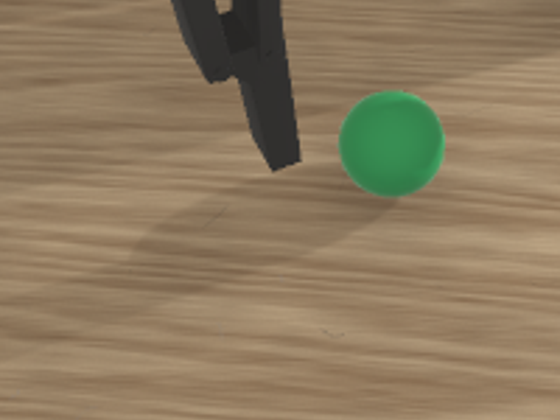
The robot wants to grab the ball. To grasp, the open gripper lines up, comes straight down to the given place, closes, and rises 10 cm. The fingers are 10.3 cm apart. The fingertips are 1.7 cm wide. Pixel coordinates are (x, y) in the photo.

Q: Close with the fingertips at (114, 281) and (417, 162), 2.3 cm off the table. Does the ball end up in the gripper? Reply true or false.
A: false
